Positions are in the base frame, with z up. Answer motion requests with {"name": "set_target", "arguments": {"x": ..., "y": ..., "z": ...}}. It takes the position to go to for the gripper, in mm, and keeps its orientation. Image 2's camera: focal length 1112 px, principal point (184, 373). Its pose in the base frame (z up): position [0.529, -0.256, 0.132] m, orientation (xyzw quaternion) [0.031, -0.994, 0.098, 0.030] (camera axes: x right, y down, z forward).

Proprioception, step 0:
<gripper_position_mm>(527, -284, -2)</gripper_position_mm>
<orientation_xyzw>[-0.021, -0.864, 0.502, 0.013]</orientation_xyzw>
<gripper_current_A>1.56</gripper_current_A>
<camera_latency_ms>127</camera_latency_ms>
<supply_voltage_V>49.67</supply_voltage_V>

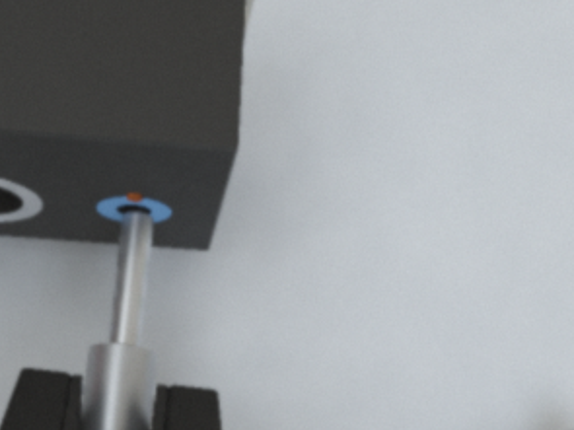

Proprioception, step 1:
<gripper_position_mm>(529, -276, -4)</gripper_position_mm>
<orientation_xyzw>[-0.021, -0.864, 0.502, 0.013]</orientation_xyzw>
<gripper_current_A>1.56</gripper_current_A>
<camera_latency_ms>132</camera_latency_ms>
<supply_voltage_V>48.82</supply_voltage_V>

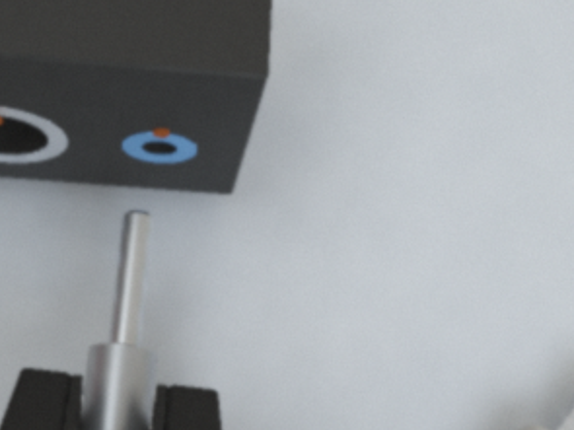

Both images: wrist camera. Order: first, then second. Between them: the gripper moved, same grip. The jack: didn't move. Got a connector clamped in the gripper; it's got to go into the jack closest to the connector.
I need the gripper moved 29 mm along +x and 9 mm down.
{"name": "set_target", "arguments": {"x": 558, "y": -276, "z": -13}}

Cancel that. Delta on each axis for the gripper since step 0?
(2, 8, -2)

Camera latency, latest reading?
132 ms
